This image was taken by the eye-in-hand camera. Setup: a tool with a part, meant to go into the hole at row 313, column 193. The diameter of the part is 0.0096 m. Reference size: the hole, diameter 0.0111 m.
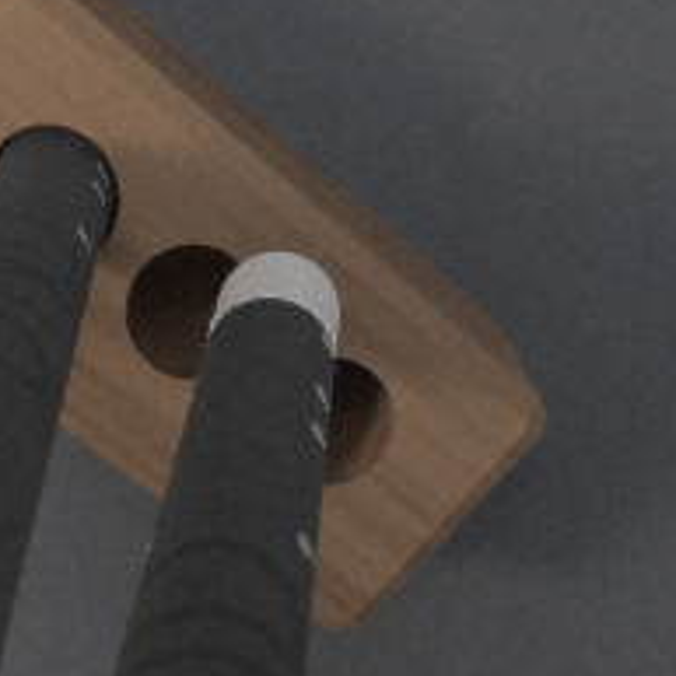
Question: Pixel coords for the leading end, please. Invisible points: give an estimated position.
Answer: [279, 309]
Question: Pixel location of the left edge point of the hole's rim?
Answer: [125, 313]
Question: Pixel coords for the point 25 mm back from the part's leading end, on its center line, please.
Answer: [258, 422]
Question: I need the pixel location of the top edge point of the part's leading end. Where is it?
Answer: [279, 261]
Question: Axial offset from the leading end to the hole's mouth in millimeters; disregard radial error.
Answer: Unclear from nearly end-on: about 0 to 12 mm. A look from the side would help.
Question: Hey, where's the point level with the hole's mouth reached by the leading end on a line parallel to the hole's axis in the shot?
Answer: [277, 294]
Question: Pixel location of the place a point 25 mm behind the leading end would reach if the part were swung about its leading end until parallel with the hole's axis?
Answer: [291, 401]
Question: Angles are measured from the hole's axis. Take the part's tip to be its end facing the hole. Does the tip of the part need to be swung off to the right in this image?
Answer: No.
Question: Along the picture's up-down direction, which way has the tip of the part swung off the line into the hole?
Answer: Upward
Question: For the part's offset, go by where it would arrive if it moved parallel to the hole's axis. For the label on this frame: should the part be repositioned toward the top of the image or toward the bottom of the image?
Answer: Bottom
